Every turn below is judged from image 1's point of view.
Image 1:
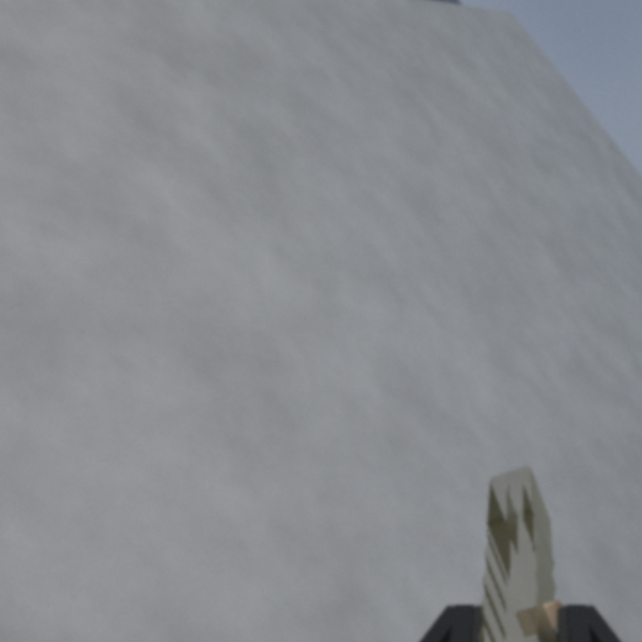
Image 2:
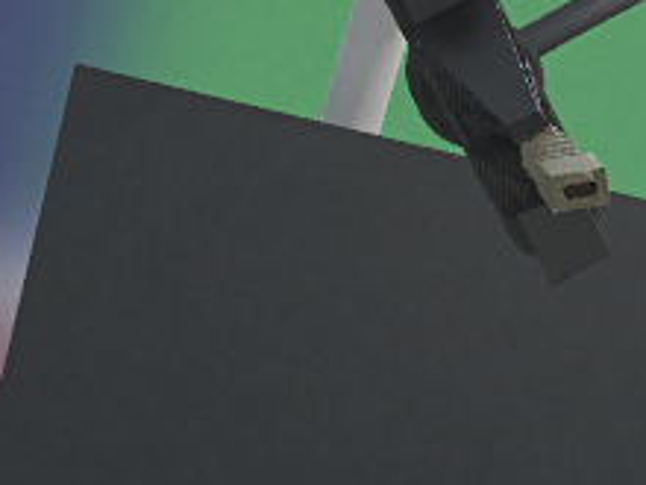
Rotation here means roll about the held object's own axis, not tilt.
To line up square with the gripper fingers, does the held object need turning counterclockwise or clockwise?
clockwise
